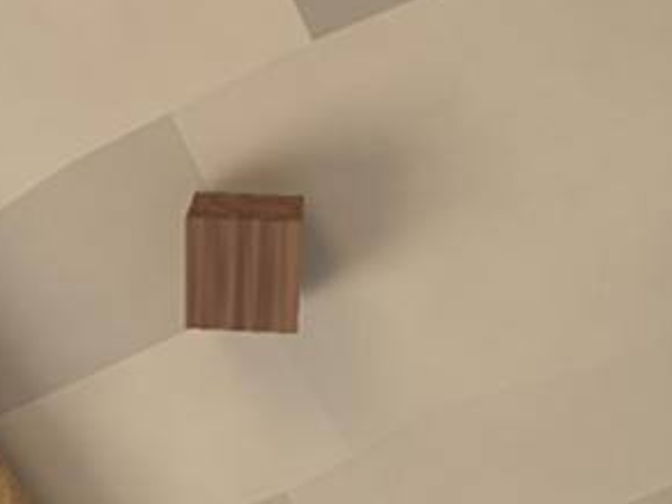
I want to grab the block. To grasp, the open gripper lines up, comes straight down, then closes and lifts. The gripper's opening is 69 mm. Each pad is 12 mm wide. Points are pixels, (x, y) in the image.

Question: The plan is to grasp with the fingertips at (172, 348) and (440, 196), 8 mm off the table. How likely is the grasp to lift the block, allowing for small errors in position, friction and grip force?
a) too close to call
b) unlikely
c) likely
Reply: a
